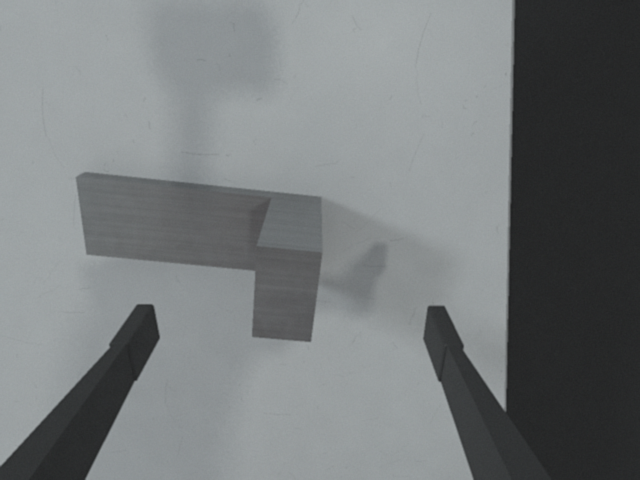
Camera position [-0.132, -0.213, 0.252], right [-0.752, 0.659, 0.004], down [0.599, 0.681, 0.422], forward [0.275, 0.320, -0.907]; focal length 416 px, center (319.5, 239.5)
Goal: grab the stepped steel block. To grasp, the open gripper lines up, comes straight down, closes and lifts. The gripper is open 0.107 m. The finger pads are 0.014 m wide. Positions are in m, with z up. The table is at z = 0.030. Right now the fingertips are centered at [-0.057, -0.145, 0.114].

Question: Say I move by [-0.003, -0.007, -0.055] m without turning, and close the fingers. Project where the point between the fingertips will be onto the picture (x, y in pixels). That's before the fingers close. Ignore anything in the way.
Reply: [292, 246]

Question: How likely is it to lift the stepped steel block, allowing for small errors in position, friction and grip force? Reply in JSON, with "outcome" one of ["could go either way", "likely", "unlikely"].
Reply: {"outcome": "likely"}

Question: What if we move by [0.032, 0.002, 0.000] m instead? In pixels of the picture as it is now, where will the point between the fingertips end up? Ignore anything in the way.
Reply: [238, 366]
